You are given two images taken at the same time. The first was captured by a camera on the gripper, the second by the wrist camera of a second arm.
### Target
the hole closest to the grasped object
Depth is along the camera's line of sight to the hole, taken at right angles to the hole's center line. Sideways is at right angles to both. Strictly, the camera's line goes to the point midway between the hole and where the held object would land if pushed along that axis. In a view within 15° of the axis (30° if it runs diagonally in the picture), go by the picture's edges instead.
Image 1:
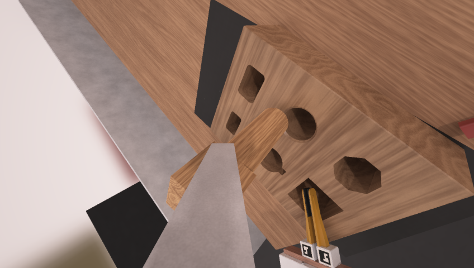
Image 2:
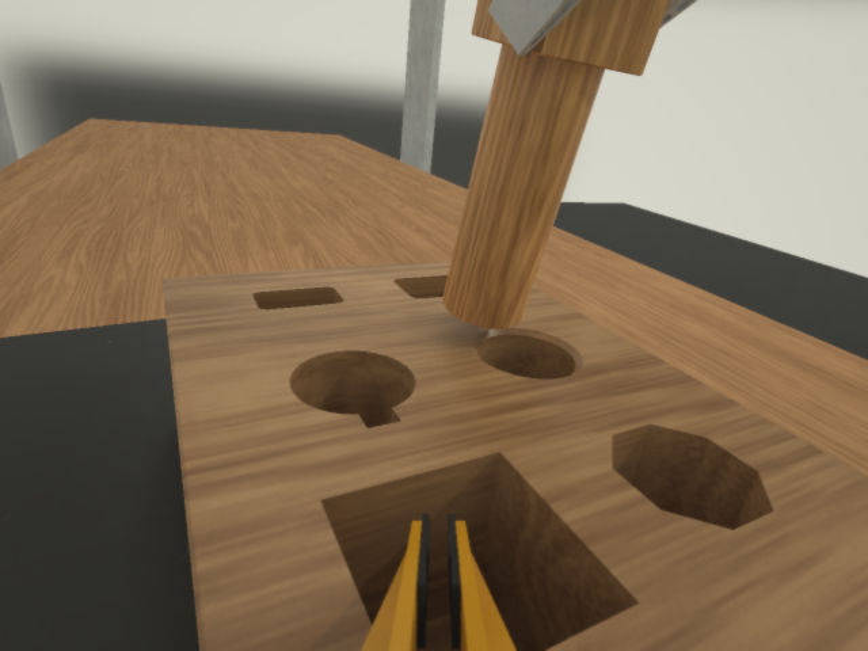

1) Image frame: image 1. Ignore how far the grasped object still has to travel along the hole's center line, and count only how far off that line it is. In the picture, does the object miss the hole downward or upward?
It misses upward in the picture.

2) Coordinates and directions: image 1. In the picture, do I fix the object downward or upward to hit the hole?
Fix it downward in the picture.

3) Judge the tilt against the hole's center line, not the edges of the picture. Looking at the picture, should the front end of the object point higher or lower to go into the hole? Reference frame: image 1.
lower

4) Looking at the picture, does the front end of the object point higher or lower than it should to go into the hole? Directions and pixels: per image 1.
higher

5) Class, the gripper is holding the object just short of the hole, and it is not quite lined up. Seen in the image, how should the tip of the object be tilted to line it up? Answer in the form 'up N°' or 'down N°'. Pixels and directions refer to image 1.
down 9°

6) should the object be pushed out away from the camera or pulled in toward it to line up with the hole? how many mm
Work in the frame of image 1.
pulled in toward the camera, 13.0 mm

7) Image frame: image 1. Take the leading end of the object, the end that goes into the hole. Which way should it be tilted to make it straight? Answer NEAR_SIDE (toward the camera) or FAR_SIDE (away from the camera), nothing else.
NEAR_SIDE

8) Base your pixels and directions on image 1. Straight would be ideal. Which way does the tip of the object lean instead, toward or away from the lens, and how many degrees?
Away from the lens, 4°
